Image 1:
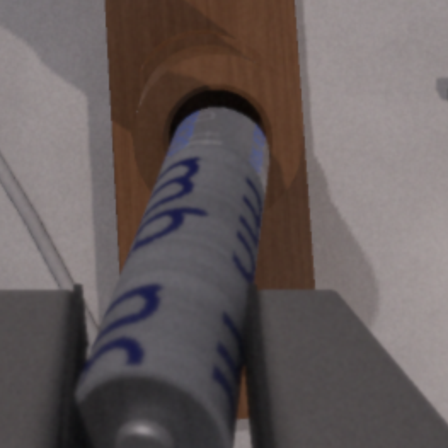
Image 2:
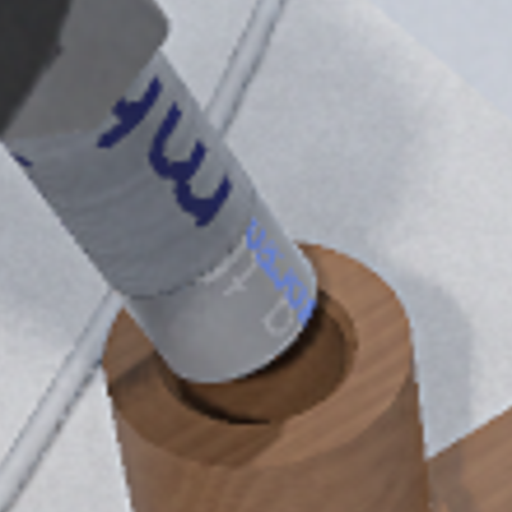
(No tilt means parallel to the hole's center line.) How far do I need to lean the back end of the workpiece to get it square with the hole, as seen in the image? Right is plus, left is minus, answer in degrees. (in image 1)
11.1°
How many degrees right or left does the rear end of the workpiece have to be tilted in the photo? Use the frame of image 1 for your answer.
11.1° right.
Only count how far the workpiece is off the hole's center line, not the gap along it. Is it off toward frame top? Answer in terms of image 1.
No
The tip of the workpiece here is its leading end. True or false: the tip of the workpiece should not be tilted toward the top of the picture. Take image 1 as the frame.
True
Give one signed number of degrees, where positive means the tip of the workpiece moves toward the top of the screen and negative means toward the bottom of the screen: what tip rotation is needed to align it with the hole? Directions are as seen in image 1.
-17.5
